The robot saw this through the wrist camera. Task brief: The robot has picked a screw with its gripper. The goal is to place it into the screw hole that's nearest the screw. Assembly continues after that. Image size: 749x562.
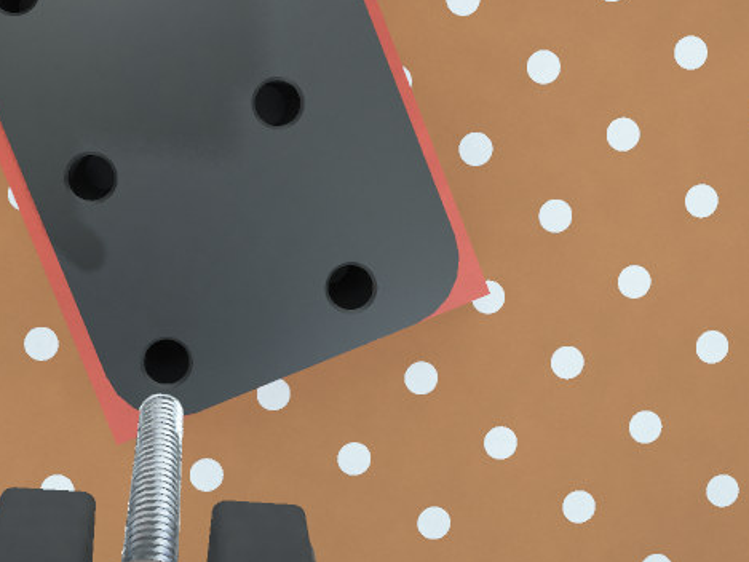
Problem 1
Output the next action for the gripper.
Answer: Swing the screw's rear end 14° nearer to the camera, pivoting on its tip. Then push it straight in.
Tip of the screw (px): [161, 411]
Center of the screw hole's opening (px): [166, 362]
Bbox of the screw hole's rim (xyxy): [143, 340, 189, 385]
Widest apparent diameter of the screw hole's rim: 46 px
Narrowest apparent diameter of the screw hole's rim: 45 px
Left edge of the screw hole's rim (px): [143, 360]
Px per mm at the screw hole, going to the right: 6.2
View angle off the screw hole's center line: 15°
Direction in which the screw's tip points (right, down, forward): [-0.02, -0.29, 0.96]
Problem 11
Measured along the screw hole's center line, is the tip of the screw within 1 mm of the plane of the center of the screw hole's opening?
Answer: No
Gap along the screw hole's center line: 0.0248 m
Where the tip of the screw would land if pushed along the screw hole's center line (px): [166, 361]
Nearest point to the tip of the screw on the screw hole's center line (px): [161, 412]
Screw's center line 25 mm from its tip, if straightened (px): [153, 486]
